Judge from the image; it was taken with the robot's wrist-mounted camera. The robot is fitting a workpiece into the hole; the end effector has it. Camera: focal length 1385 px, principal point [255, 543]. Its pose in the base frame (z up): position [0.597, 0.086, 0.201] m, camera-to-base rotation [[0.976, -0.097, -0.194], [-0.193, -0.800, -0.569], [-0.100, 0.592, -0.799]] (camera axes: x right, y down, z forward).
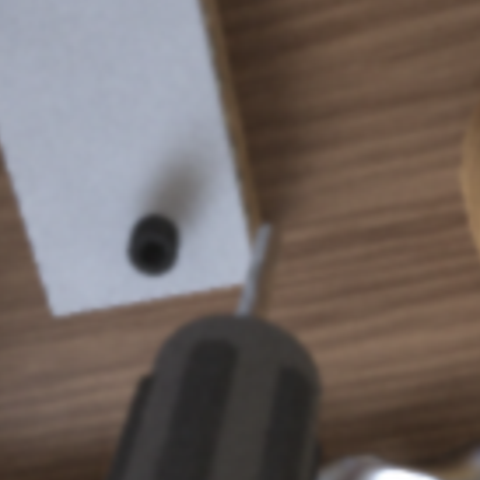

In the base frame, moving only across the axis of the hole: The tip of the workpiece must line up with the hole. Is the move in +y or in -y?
-y
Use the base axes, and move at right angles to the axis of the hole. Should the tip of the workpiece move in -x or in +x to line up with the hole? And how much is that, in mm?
17.9 mm -x
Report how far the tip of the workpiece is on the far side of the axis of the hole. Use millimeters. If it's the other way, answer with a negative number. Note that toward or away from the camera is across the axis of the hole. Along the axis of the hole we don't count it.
-8.2
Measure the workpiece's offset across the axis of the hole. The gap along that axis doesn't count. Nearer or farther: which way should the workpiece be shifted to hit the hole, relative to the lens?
Farther
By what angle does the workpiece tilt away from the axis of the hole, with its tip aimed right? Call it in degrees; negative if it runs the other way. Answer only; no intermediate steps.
5.4
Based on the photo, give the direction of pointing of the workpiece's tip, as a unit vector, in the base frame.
[0.04, 0.09, -0.99]
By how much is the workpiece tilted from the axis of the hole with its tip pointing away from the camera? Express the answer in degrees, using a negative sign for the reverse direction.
-7.3
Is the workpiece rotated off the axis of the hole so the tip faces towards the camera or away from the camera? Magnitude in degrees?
7.3° towards
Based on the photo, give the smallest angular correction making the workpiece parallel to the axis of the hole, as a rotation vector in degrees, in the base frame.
[-5, 7, 0]
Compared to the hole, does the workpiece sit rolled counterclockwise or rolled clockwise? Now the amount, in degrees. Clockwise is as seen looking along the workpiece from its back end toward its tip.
Can't tell exactly from this view: somewhere between 28.0° clockwise and 5.0° counterclockwise. I'd look again from closer, or from another side.
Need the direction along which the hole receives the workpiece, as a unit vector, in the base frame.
[-0.09, 0.00, -1.00]
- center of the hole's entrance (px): [152, 254]
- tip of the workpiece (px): [270, 235]
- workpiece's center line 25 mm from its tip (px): [247, 337]
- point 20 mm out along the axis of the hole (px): [141, 316]
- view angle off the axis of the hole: 24.3°
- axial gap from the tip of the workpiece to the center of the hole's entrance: 7.8 mm
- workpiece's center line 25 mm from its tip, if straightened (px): [269, 317]
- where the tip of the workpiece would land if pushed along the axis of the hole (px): [271, 213]
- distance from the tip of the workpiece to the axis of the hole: 18.2 mm
